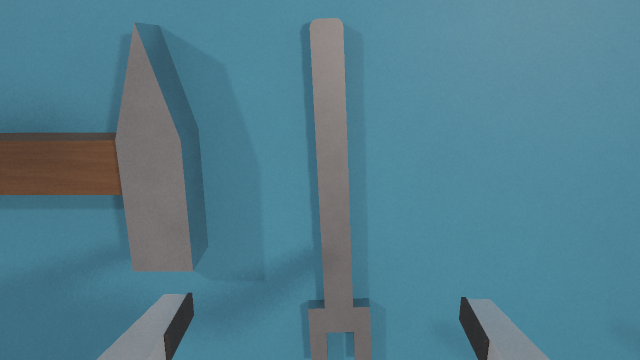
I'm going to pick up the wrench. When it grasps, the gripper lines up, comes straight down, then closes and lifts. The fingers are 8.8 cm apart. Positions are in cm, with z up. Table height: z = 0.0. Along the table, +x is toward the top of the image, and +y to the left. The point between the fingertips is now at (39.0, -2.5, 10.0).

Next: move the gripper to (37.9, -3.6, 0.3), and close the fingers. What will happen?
It's held firmly, and lifts cleanly.

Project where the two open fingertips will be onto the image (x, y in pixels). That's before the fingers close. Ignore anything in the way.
(266, 224) and (429, 226)

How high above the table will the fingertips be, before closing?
0.3 cm
